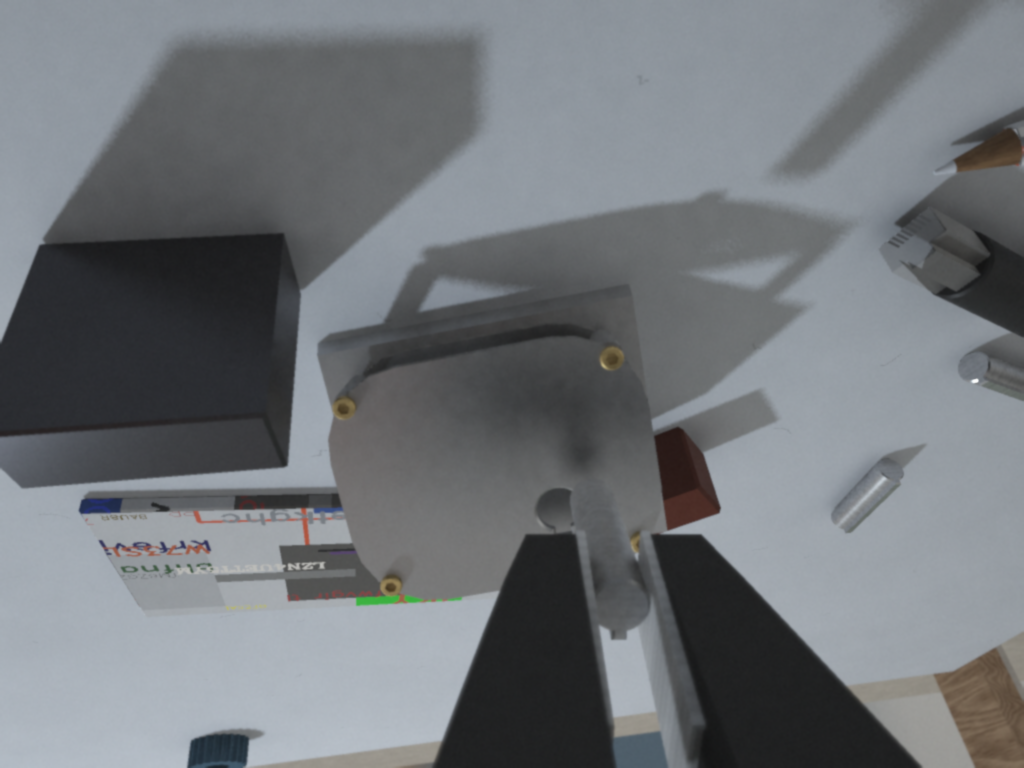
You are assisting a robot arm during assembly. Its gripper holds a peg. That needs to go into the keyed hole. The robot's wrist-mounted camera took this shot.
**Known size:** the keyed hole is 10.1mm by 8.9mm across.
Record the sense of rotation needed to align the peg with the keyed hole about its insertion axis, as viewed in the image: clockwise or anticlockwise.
anticlockwise

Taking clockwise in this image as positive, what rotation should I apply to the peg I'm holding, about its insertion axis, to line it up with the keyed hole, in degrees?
-11°
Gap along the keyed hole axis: 9.3 mm
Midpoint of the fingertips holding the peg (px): x=609, y=569
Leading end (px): x=591, y=498

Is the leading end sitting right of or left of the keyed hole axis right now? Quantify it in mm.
Right, 6.2 mm

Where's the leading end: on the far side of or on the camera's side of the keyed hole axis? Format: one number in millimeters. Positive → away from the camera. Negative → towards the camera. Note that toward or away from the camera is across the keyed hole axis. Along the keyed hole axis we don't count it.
-5.4
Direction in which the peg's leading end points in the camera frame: [0.00, -0.25, 0.97]
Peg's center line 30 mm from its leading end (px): x=615, y=587
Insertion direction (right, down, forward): [0.00, -0.26, 0.97]
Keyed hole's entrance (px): x=559, y=510
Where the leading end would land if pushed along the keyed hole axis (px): x=586, y=478
